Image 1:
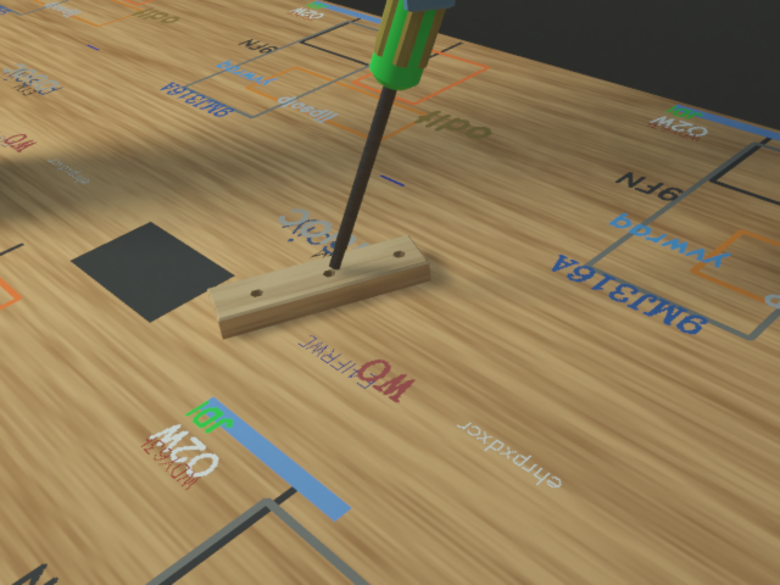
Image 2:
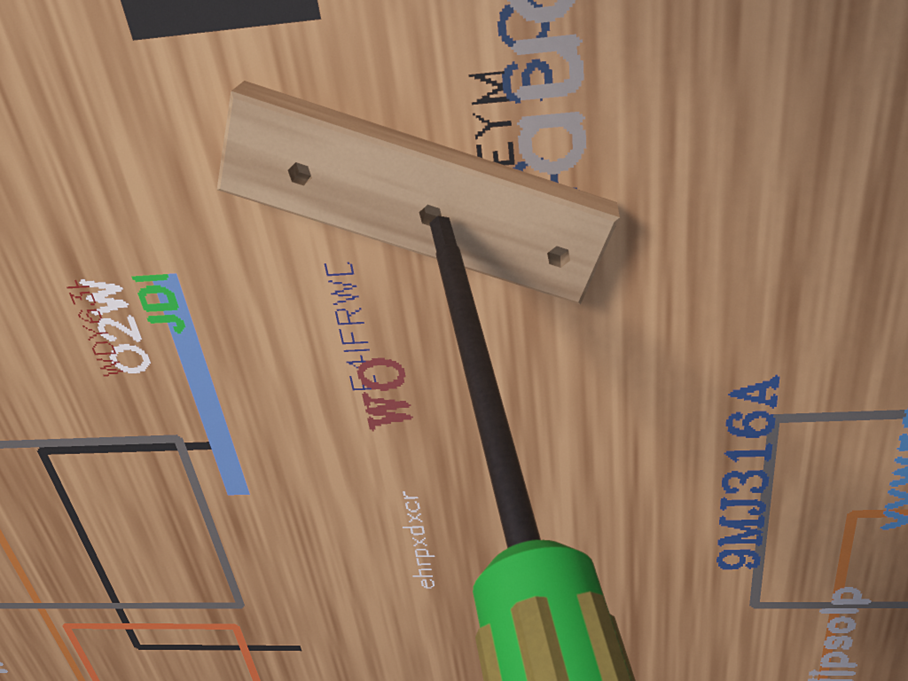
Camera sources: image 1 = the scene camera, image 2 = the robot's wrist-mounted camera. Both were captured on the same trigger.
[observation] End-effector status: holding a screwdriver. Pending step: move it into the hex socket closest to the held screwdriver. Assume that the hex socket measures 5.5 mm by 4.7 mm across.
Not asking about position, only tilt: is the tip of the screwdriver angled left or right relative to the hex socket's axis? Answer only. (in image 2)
Left
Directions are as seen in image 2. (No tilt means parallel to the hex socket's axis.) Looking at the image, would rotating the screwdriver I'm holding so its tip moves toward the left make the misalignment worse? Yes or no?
Yes
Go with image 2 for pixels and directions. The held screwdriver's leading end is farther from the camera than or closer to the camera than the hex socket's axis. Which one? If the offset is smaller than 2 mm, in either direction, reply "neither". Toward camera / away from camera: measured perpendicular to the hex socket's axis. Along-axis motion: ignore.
neither
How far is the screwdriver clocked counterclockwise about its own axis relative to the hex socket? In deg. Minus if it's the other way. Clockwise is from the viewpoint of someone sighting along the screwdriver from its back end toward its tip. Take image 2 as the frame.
0
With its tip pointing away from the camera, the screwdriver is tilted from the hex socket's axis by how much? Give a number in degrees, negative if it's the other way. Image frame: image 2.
-9
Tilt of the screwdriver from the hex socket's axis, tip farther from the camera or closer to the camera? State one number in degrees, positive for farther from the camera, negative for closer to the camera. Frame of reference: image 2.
-9
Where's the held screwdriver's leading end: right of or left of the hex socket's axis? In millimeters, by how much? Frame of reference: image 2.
2.5 mm right
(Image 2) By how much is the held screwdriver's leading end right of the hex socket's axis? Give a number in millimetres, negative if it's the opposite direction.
2.5
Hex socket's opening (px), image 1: (329, 273)
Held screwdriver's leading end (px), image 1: (334, 266)
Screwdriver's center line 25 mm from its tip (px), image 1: (350, 215)
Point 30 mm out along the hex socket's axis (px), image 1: (319, 208)
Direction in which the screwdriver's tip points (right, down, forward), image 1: [-0.28, 0.75, 0.59]
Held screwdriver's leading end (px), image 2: (440, 223)
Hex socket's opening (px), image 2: (430, 216)
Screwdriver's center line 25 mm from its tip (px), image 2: (460, 301)
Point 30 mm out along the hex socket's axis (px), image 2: (410, 279)
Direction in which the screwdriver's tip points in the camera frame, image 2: [-0.17, -0.70, 0.69]
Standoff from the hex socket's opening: 2.5 mm
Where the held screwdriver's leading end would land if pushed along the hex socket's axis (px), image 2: (441, 219)
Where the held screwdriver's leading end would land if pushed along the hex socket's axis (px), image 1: (335, 271)
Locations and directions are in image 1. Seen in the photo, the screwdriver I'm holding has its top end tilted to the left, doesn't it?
No
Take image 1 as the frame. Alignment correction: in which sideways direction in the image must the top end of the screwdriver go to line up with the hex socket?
Left
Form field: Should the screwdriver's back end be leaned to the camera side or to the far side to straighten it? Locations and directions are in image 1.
The back end should be leaned 5° to the far side.
